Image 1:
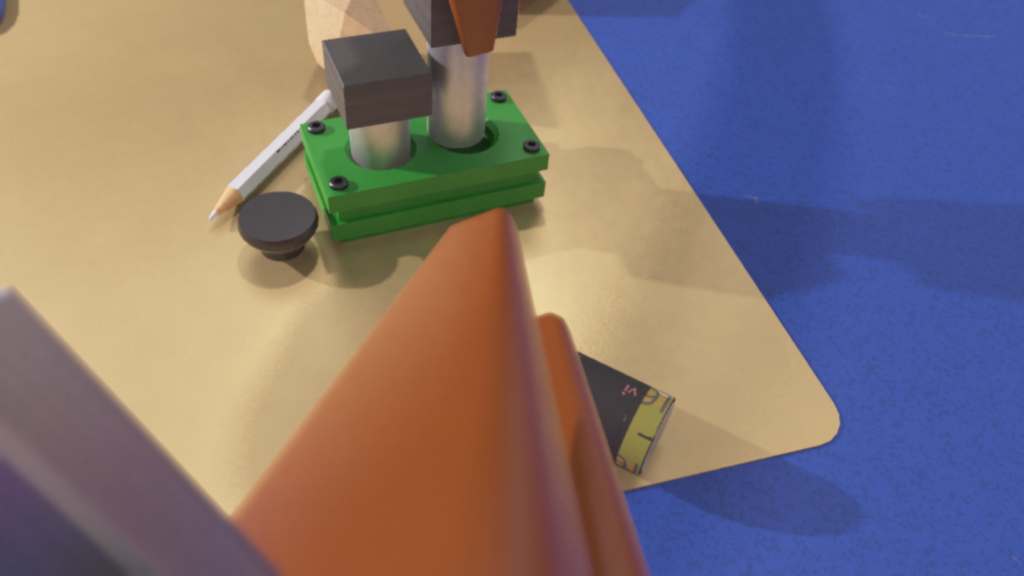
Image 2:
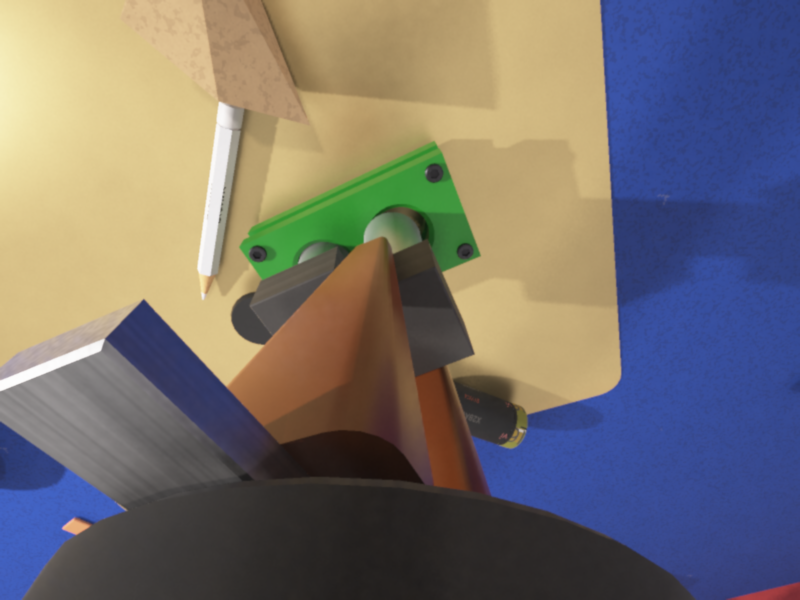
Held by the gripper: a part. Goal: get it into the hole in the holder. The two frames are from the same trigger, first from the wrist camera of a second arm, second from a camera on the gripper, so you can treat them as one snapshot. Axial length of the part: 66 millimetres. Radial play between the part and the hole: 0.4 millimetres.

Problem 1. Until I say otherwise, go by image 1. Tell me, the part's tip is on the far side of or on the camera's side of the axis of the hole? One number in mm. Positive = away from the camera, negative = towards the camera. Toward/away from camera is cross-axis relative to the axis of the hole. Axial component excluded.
-0.3
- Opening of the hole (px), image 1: (464,132)
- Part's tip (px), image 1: (455,130)
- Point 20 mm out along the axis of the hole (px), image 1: (466,89)
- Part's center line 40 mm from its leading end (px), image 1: (458,40)
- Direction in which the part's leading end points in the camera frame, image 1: [-0.07, 0.68, 0.73]
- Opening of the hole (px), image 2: (400,236)
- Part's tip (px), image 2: (392,239)
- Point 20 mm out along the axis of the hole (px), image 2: (404,258)
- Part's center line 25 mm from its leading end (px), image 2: (395,267)
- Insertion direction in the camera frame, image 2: [-0.06, -0.52, 0.85]
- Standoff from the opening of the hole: 1.0 mm
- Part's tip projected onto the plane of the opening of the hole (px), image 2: (392,238)
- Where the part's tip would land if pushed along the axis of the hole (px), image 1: (455,132)
